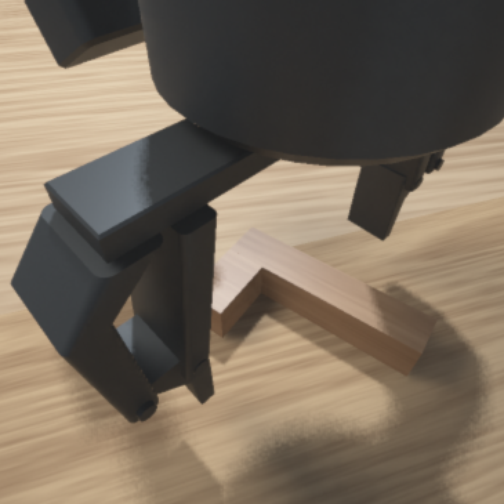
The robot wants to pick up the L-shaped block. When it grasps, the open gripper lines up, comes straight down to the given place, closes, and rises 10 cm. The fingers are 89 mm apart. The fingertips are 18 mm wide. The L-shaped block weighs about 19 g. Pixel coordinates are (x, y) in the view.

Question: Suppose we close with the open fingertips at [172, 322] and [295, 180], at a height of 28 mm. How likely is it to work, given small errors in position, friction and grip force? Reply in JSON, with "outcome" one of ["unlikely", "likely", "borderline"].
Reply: {"outcome": "unlikely"}
